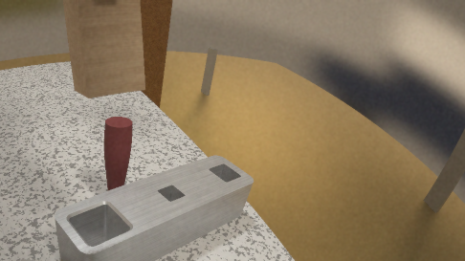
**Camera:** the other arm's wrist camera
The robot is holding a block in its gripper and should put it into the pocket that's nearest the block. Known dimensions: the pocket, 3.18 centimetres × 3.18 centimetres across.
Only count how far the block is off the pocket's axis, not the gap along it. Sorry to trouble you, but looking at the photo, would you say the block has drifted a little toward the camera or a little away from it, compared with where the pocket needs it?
away

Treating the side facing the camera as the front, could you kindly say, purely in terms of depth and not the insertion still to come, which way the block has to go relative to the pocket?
Toward the front

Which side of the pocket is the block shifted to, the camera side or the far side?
The far side, 2.8 mm.

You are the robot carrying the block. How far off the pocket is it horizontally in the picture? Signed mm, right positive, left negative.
+3.6 mm

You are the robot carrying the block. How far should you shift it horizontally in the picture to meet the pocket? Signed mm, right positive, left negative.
-3.6 mm

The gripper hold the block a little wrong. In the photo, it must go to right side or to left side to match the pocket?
Left side

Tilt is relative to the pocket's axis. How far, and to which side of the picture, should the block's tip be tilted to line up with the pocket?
7.2° to the left

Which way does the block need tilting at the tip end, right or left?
Left

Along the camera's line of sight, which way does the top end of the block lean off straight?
Away from the camera
